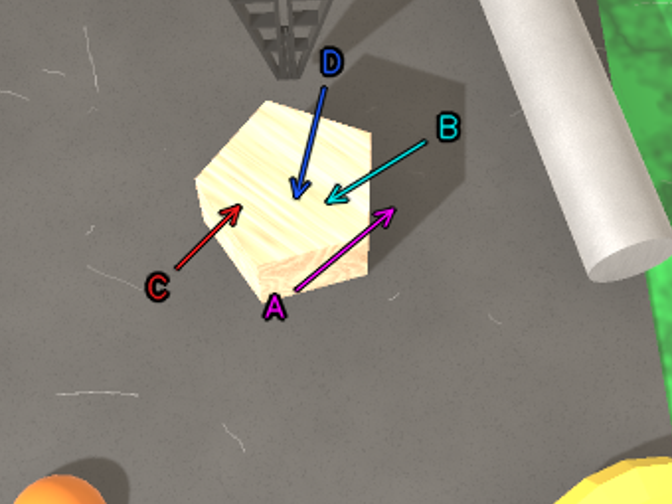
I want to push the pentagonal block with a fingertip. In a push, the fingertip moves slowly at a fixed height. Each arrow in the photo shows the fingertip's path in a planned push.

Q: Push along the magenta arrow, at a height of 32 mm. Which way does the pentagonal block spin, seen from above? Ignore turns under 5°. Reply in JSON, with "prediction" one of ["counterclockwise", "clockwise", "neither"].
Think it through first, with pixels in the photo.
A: The push goes from [296, 289] to [392, 210].
In the photo, it goes mostly right.
The center of mass is at [293, 202]. Projected to the push's height, it's at [292, 192].
The push's line passes below the center of mass.
Pushing right, below the center of mass, turns it counterclockwise.
Answer: {"prediction": "counterclockwise"}
